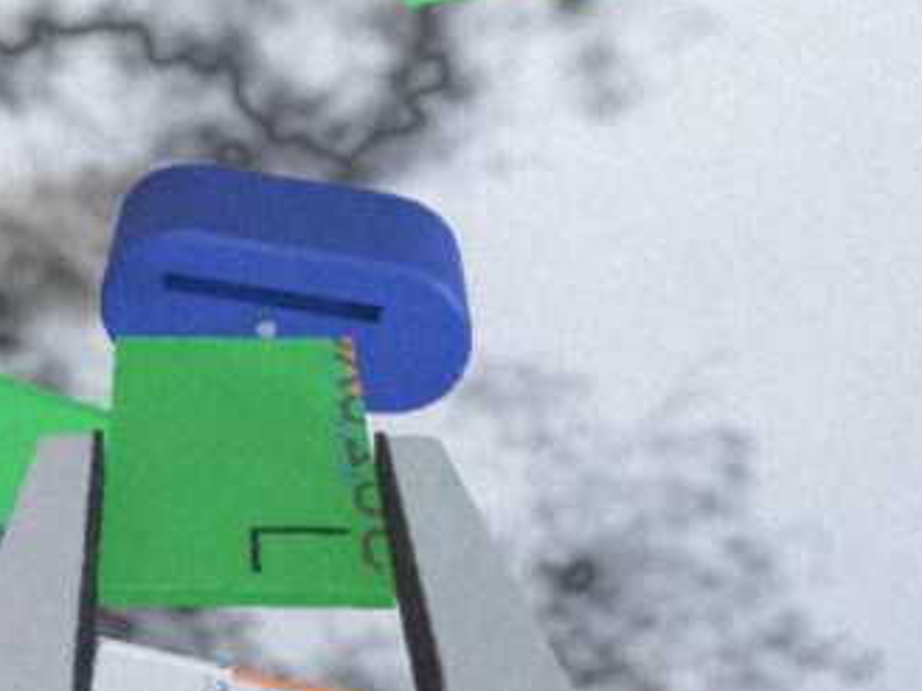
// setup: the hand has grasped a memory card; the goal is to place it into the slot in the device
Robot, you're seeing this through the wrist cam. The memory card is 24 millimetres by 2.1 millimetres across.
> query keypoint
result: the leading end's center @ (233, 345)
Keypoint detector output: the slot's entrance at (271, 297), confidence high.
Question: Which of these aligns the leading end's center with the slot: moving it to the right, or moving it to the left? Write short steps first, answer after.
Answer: Leading end at (233, 345), slot at (271, 297)
Gap along the axis ≈ 13.7 mm
Pushed straight in, it lands at (240, 266)
Its miss has a component of 32.9 px to the left
Scale that way ≈ 9.04 px/mm
Offset = 32.9 / 9.04 = 3.6 mm
Answer: Right

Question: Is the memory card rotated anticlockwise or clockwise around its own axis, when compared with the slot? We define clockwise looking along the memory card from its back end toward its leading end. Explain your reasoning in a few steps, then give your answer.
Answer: Across its leading end, its midline runs from (115, 344) to (351, 346)
Matched to the slot, that would run from (116, 332) to (350, 357)
So it's rolled about 7° anticlockwise
Answer: Anticlockwise

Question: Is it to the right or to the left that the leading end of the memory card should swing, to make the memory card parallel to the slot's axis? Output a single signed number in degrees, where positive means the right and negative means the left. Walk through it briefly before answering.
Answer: Leading end at (233, 345)
30 mm back along its center line: (244, 579)
If it were straight, that would be at (210, 575)
The difference has a component of 34.7 px to the right
At about 12.24 px/mm, that's 34.7 / 12.24 = 2.8 mm
Its back end leans asin(2.8 / 30) = 5° that way, so its leading end points to the left
Answer: 5

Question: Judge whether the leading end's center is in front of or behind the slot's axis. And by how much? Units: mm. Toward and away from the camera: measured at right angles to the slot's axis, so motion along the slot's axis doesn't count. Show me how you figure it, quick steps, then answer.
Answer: Leading end at (233, 345), slot at (271, 297)
Gap along the axis ≈ 13.7 mm
Pushed straight in, it lands at (240, 266)
Its miss has a component of 27.4 px toward the viewer
Scale that way ≈ 7.64 px/mm
Offset = 27.4 / 7.64 = 3.6 mm
Answer: In front, 3.6 mm
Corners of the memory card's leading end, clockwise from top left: (115, 335), (351, 337), (350, 354), (115, 352)
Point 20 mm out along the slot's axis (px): (263, 420)
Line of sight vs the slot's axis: 35 deg
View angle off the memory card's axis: 38 deg
